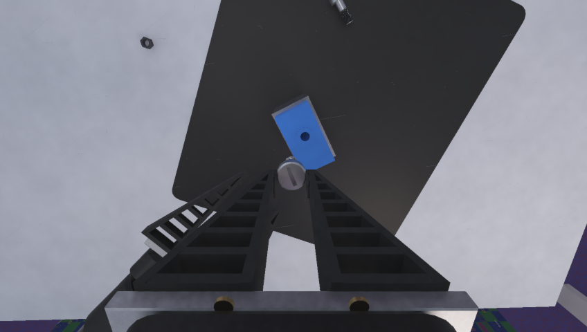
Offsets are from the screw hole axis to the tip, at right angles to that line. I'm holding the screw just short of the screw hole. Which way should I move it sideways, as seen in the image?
Right.
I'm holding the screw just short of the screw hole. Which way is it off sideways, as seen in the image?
Left.
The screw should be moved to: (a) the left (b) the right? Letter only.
b
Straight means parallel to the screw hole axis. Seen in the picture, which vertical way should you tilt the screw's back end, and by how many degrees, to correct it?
Down, 4°
